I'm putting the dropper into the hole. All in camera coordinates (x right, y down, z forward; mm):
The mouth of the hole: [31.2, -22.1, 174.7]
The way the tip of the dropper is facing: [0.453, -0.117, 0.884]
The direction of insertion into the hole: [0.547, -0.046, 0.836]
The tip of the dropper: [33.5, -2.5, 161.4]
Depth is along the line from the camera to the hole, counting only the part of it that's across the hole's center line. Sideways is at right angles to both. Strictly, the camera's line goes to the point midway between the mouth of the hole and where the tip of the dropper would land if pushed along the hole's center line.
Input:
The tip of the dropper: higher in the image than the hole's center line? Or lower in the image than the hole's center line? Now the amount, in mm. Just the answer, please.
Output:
Lower, 18.4 mm
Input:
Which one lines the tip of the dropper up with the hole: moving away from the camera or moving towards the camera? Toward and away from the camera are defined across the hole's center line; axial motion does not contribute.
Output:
Away
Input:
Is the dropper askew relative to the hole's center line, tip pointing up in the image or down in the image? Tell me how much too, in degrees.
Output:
Up, 4 degrees
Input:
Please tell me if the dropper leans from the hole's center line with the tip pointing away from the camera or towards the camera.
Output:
Away
